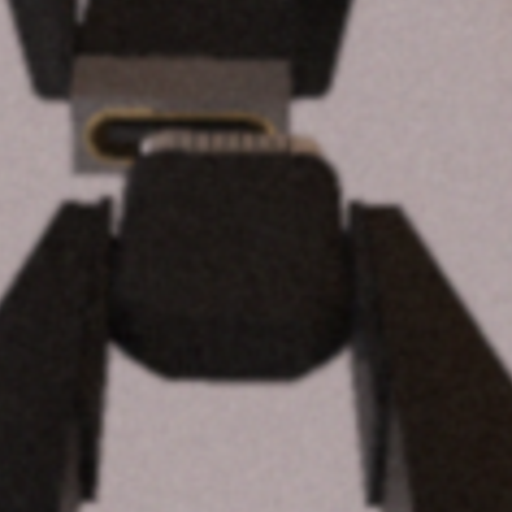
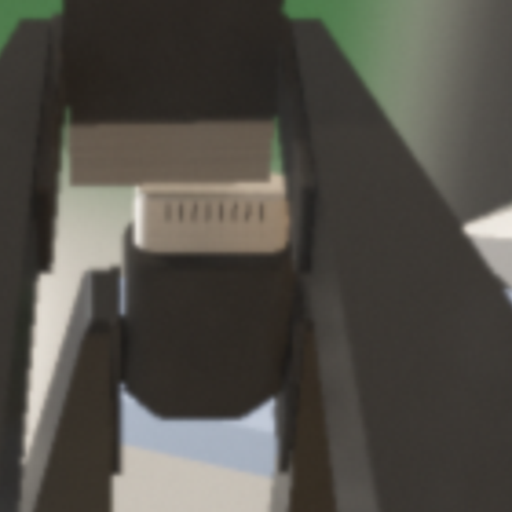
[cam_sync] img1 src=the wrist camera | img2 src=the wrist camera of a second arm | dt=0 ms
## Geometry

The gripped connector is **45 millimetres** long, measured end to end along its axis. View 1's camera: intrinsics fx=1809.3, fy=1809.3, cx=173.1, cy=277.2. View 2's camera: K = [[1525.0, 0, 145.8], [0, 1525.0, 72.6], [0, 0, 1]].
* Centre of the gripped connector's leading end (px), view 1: (232, 154)
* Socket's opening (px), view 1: (179, 138)
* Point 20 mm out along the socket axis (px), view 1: (176, 222)
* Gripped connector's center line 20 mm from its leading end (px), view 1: (231, 232)
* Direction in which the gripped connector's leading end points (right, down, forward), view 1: [0.04, -0.49, 0.87]
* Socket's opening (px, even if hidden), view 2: (168, 156)
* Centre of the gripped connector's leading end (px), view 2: (214, 186)
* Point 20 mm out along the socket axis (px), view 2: (166, 256)
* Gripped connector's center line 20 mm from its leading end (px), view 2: (207, 288)
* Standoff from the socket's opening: 5.0 mm
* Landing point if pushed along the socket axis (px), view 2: (215, 159)
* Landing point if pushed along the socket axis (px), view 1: (232, 134)
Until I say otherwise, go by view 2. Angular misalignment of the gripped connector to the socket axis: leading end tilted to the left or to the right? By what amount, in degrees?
1 degree right
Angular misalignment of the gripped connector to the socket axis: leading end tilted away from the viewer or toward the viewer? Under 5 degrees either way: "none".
none
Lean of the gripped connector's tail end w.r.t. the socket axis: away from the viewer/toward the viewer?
Toward
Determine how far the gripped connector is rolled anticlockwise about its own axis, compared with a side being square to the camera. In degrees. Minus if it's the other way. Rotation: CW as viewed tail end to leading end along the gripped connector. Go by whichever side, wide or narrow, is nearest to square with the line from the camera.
-6
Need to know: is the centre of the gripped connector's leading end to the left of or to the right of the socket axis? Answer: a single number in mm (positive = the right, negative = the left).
6.4
